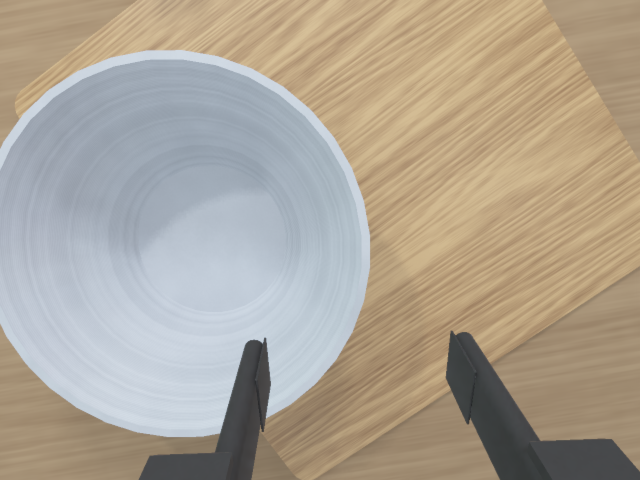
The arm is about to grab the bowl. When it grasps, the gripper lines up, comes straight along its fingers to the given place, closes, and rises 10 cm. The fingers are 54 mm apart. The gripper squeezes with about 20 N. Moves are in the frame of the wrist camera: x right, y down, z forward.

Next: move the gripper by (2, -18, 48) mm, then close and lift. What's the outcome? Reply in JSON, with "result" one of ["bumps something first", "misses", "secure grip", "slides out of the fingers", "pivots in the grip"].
{"result": "pivots in the grip"}
